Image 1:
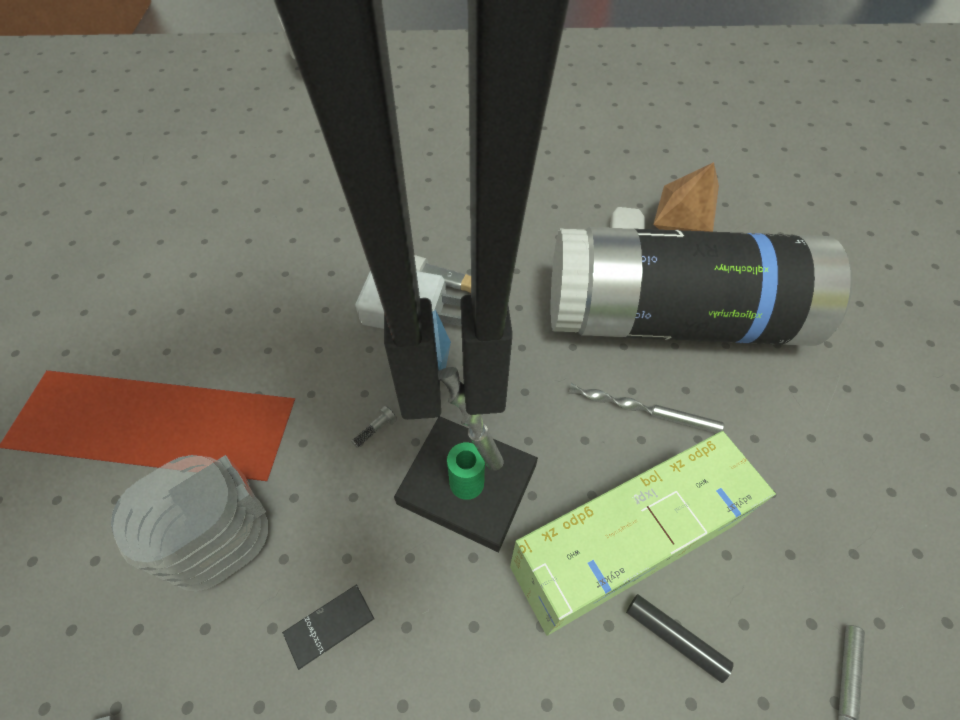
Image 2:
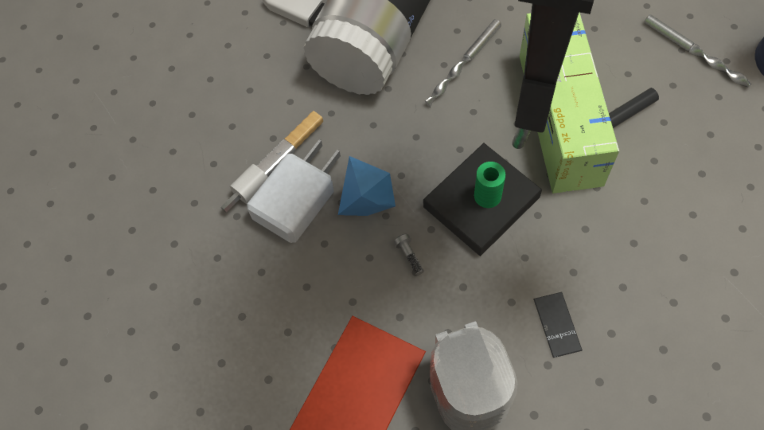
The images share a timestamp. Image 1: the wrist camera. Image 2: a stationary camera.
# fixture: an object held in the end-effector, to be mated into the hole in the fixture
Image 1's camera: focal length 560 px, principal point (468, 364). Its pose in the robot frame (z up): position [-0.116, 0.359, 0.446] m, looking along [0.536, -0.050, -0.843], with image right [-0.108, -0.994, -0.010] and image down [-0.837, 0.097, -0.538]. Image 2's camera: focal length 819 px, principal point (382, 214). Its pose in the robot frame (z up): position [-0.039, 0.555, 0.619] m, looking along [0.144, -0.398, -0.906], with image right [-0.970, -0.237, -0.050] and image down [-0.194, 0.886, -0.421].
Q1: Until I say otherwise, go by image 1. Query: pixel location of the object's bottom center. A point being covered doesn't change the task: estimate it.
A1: (495, 462)
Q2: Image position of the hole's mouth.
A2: (466, 459)
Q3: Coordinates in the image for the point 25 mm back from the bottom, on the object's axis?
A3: (482, 439)
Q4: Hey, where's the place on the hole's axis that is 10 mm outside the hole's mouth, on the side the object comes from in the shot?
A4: (465, 449)
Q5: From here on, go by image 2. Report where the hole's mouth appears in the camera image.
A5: (491, 174)
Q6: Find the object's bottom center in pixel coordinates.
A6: (518, 143)
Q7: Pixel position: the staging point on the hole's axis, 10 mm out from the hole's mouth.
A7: (492, 165)
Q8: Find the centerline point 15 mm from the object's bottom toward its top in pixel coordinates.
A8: (522, 134)
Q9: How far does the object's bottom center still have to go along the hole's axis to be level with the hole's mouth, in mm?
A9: 20 mm
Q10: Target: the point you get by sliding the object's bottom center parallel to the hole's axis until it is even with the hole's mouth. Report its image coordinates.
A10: (514, 162)
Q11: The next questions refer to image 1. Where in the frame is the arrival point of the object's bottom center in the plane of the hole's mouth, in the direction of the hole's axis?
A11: (493, 482)
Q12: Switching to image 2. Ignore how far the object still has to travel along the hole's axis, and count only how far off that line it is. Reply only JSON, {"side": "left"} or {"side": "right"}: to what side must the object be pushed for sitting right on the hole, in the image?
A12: {"side": "left"}
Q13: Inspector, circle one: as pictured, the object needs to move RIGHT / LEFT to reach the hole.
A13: Left
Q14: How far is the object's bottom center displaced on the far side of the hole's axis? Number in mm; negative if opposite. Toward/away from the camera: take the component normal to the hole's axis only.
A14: 9
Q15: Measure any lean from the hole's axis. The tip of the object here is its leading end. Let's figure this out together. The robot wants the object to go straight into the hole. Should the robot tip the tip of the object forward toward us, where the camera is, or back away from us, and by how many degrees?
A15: Forward toward us, 12 degrees.
